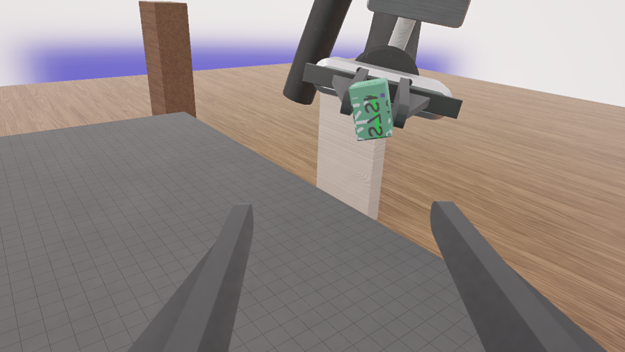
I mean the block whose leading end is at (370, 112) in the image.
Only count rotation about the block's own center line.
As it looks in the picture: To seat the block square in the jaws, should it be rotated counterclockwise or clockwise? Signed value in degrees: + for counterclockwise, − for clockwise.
-23.0
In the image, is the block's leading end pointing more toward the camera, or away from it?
Toward
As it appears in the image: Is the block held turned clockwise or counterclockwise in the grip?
Counterclockwise
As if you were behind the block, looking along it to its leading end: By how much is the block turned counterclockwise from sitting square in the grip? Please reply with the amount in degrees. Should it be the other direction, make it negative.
-23.0
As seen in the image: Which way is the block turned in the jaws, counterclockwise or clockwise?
Counterclockwise
